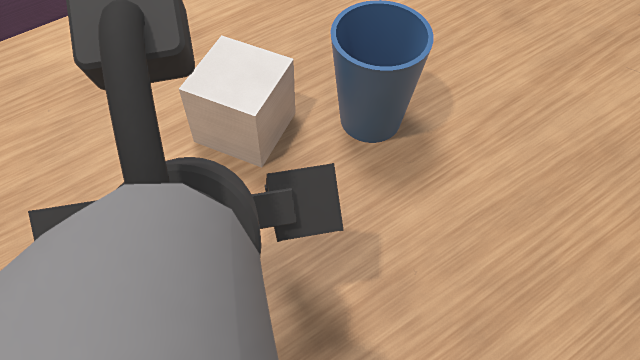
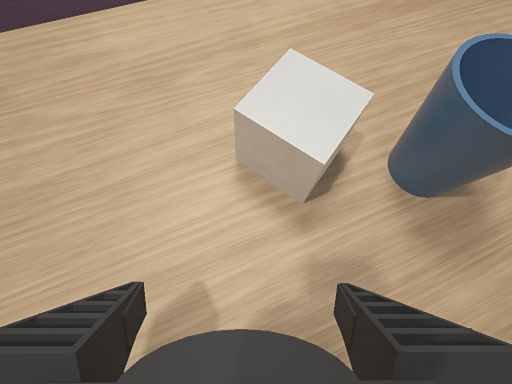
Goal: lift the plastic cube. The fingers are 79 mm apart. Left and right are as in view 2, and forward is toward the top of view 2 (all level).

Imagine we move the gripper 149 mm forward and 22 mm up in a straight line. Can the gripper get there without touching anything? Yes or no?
Yes
